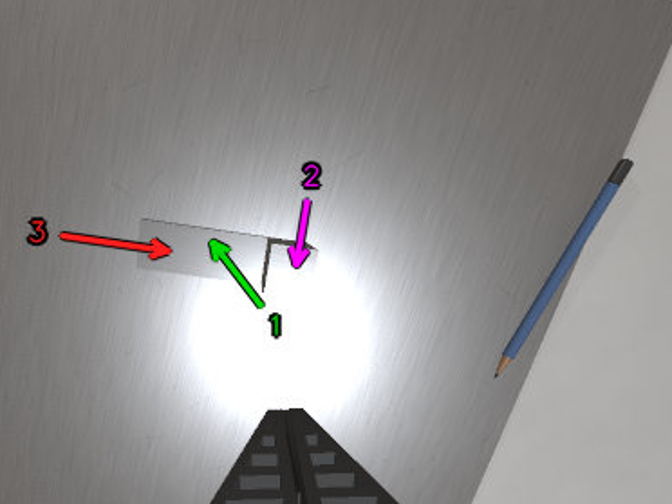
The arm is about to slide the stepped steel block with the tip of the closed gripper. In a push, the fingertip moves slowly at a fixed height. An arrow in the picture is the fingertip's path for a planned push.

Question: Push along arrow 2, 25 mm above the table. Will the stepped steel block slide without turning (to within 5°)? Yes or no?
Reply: No
